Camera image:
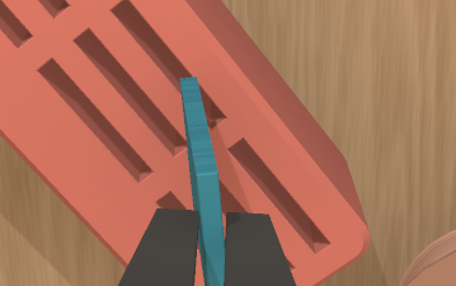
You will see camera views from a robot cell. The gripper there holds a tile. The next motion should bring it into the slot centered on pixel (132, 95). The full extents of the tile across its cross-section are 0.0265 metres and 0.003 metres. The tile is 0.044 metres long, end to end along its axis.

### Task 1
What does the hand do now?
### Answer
Tilt the tile's tail end 4° left, pivoting on its tip. Turn it 33° counterclockwise, as seen from its tail end. Move the tile 12.1 mm left and 8.2 mm towards the camera. Then guide it straight in.
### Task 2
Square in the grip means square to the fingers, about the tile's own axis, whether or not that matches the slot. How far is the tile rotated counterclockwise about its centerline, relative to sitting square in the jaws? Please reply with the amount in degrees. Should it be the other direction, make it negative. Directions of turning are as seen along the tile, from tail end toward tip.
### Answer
8
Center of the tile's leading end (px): (195, 148)
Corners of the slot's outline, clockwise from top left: (73, 41), (88, 28), (189, 146), (174, 157)
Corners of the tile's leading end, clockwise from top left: (179, 78), (196, 76), (210, 215), (194, 217)
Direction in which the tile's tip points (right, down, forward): [-0.08, -0.43, 0.90]
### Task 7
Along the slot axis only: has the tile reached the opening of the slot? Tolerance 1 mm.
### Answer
Yes
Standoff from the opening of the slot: 0.8 mm
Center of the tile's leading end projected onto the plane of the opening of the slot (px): (195, 147)
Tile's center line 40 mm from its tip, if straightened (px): (191, 253)
